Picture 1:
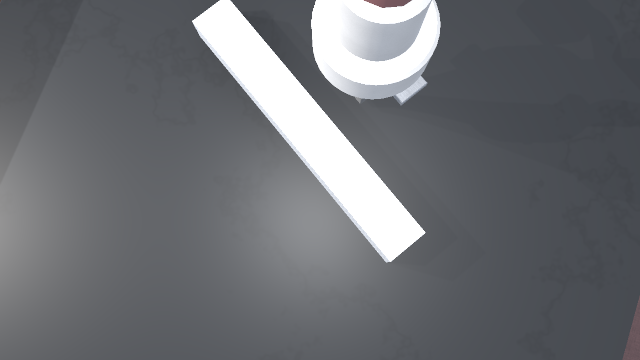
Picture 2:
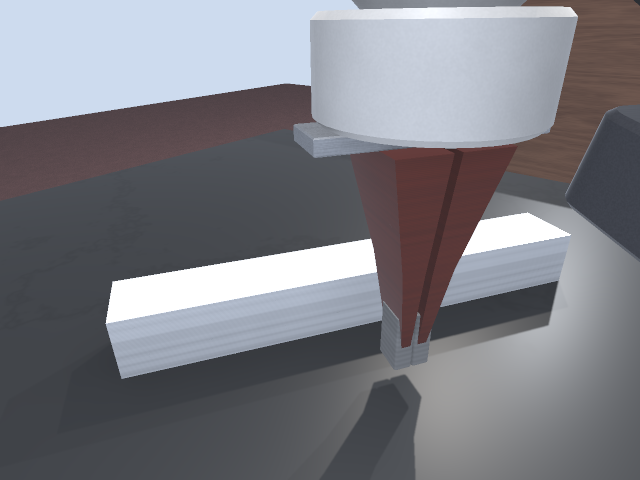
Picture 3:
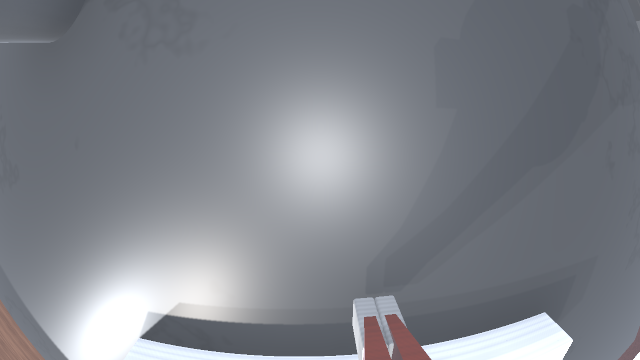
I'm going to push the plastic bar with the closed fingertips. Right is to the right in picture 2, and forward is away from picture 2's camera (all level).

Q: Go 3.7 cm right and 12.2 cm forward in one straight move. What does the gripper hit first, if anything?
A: The plastic bar
